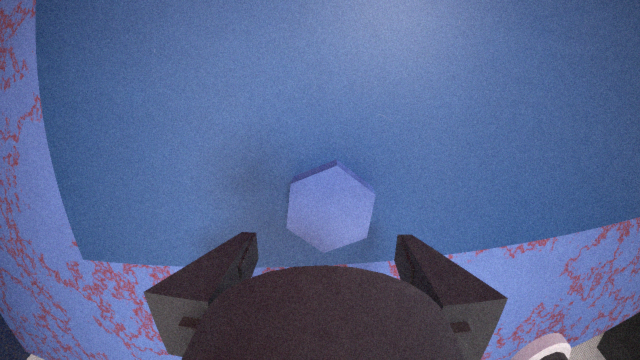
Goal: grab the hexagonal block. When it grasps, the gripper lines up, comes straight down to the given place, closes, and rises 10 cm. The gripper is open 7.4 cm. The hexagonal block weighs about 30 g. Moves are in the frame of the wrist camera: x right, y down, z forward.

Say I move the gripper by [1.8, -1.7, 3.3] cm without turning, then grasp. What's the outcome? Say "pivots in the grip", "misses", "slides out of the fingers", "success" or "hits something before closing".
hits something before closing

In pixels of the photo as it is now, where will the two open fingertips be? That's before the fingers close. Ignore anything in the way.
[295, 209] and [410, 210]
